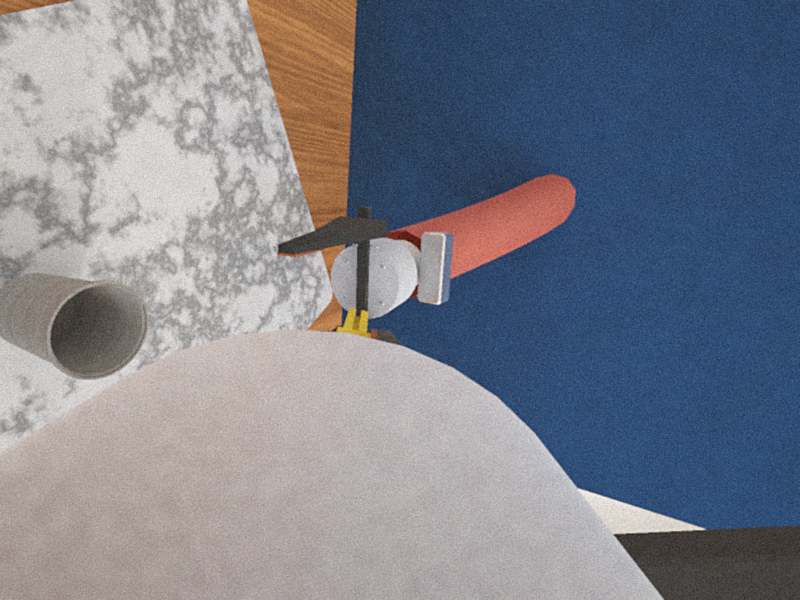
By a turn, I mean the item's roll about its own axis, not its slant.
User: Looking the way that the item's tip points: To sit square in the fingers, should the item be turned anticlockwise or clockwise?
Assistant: anticlockwise

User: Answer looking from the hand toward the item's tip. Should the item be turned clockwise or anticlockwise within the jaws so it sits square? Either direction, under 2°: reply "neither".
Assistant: anticlockwise

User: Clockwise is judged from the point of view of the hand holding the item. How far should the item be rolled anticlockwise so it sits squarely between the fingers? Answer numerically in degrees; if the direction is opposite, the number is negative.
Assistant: 13.5

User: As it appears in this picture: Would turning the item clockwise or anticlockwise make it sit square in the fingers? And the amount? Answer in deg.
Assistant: anticlockwise, 13.5°

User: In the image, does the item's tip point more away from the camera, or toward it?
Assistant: away
